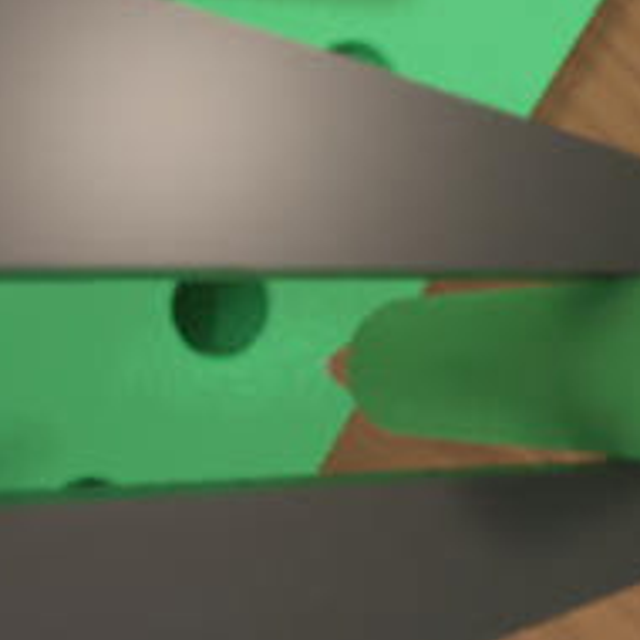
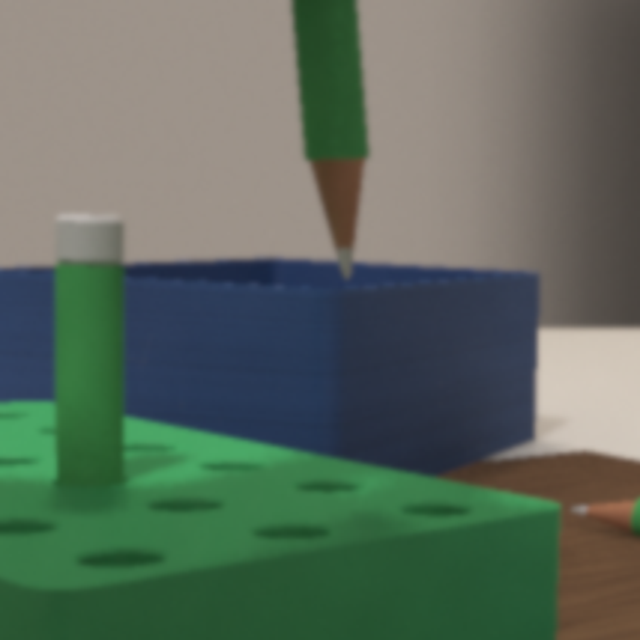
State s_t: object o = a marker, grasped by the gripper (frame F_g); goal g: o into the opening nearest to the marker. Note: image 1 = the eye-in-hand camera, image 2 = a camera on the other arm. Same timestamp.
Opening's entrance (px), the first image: (221, 306)
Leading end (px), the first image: (326, 366)
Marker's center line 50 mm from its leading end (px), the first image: (548, 367)
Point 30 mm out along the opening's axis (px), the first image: (305, 321)
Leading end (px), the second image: (346, 277)
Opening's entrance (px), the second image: (328, 485)
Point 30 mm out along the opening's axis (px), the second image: (330, 333)
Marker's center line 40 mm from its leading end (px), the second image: (329, 66)
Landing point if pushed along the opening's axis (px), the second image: (343, 488)
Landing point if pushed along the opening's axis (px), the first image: (207, 336)

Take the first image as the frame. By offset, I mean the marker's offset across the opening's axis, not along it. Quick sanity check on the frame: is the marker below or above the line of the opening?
Below

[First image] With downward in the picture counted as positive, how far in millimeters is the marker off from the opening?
+4 mm

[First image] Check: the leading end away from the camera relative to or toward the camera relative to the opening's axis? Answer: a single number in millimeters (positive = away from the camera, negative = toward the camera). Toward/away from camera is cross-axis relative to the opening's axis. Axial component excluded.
-1

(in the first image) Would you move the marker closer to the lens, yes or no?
No

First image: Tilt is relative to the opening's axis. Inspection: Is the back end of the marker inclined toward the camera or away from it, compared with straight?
The back end is inclined 3.1° toward the camera.

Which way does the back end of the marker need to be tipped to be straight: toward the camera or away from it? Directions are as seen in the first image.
The back end needs to be tipped away from the camera.

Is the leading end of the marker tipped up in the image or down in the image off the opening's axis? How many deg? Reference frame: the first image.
Down, 4.3 degrees

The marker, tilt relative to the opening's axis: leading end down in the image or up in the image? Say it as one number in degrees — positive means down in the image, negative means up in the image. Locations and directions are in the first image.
4.3

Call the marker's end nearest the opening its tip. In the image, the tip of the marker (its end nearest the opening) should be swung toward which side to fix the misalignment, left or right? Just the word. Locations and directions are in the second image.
left

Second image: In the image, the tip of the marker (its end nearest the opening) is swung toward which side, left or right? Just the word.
right
